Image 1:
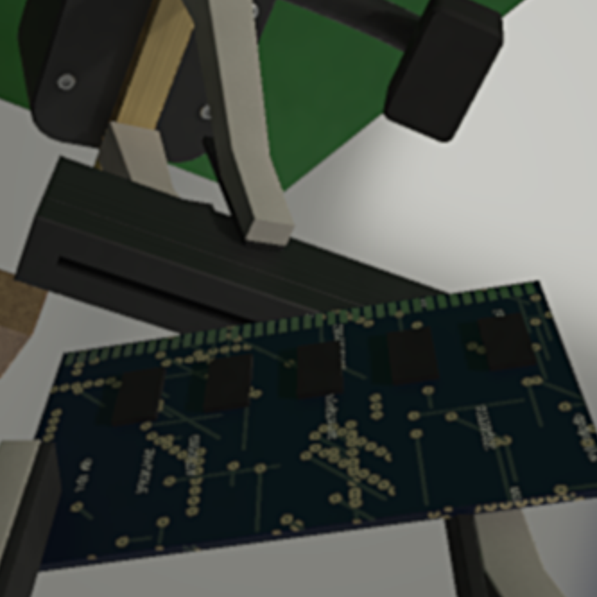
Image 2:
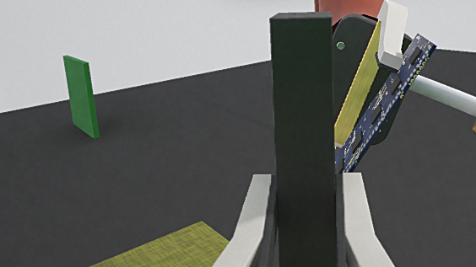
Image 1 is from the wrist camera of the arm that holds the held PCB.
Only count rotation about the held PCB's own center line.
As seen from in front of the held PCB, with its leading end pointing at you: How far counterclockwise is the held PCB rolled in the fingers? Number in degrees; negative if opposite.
-10

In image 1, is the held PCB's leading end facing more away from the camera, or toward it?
away
